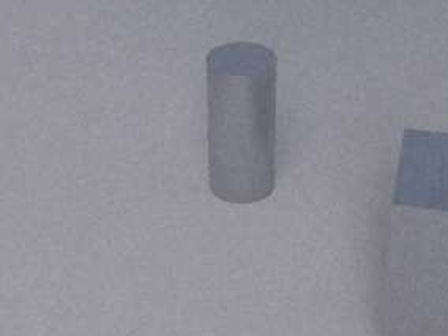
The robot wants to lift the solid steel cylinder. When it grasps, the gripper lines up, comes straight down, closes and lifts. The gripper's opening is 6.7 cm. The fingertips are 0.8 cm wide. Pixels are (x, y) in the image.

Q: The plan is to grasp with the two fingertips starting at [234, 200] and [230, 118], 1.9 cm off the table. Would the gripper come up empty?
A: No
